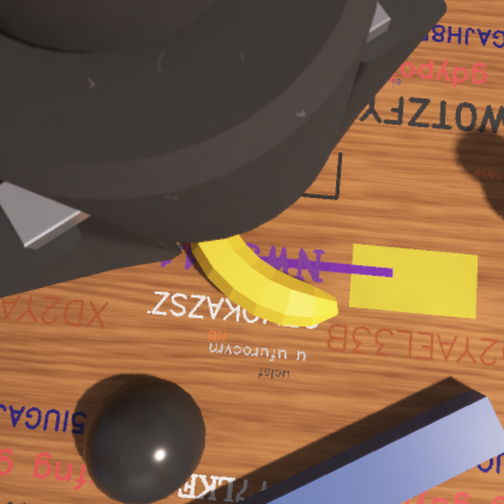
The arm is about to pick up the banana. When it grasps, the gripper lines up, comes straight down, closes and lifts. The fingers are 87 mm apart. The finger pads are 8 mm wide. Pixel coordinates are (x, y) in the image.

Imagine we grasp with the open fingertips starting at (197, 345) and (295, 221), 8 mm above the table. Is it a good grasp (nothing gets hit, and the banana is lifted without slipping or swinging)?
Yes
